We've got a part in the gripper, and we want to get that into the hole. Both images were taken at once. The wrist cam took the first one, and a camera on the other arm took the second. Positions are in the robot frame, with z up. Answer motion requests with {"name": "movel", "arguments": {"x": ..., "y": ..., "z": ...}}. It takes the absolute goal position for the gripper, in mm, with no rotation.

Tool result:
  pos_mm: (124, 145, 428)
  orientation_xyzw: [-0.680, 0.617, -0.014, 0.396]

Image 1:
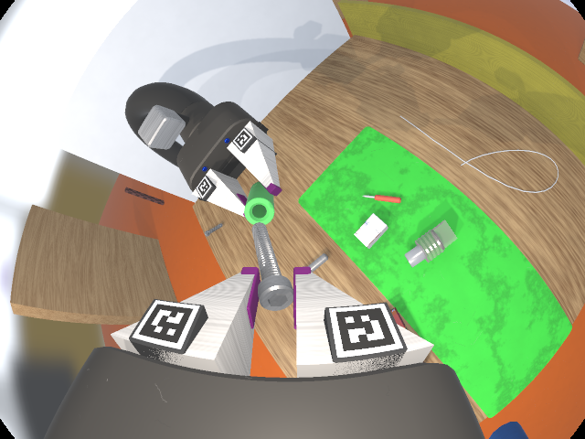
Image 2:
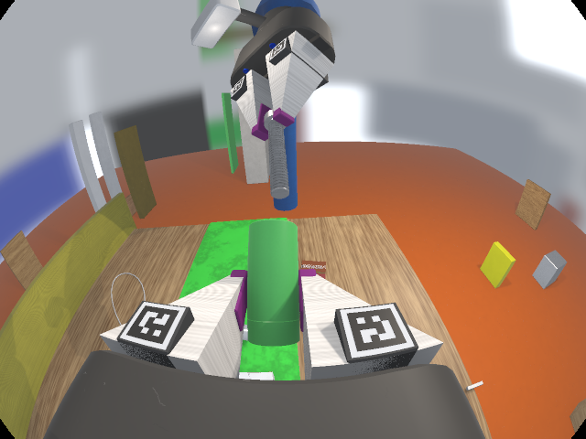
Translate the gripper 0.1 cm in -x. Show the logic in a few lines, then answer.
Now at (124, 145, 428)
Move by (-1, 0, 0)
x: 124 - 1 = 123
y: 145 + 0 = 145
z: 428 + 0 = 428
Final answer: {"name": "movel", "arguments": {"x": 123, "y": 145, "z": 428}}
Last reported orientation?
[-0.680, 0.617, -0.014, 0.396]
